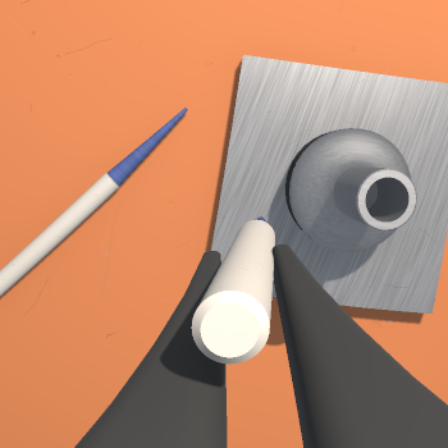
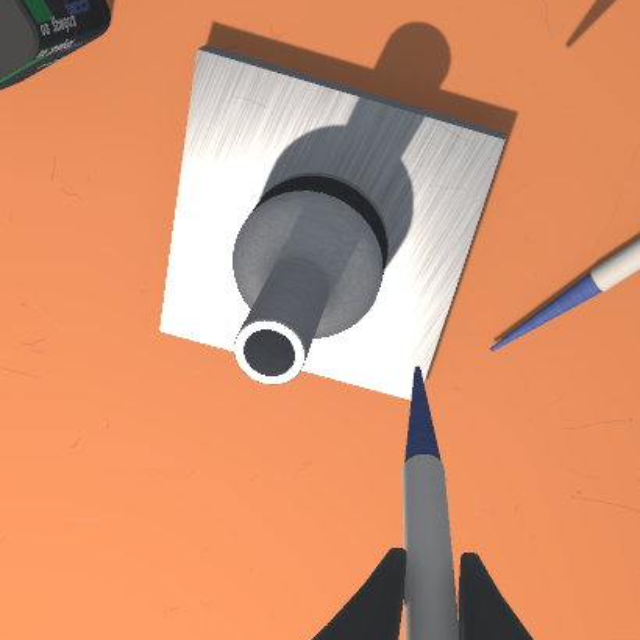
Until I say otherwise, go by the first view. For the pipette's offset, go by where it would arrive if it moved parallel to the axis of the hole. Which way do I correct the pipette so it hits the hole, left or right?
right

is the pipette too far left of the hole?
yes

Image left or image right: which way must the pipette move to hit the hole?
Image right

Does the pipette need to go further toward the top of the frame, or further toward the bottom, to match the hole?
Further toward the top

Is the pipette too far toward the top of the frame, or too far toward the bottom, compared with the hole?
Too far toward the bottom

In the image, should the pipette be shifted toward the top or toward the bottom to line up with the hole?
Toward the top

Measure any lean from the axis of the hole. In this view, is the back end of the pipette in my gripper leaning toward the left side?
Yes

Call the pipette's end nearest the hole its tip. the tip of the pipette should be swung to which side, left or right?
left
